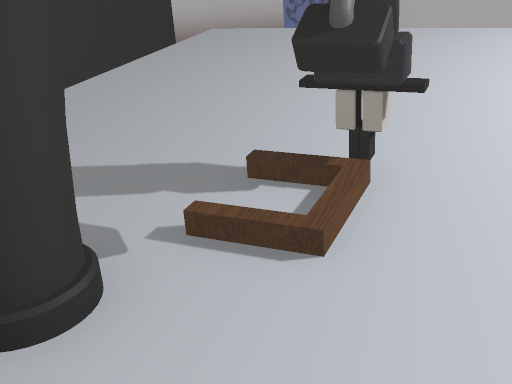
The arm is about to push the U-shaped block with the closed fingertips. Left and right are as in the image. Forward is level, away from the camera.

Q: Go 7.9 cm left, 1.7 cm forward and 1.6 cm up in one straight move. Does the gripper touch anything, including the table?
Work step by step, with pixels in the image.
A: Path of the gripper's tip: (362, 156) to (262, 137)
Height above the table: 1.2 cm to 2.8 cm
Nothing is in the way.
Answer: No
